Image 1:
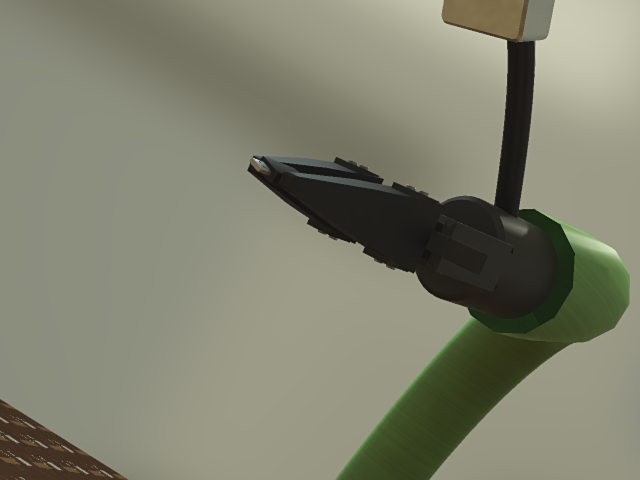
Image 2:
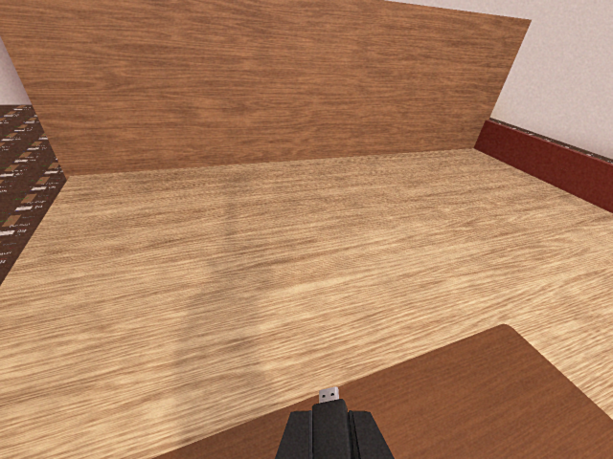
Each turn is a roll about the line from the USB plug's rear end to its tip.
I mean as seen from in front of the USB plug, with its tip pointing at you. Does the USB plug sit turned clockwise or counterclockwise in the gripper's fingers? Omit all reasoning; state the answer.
clockwise
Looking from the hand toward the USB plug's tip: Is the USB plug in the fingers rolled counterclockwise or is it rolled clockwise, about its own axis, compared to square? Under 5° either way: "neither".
counterclockwise
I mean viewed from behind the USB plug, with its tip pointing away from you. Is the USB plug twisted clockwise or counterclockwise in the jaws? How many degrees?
18° counterclockwise
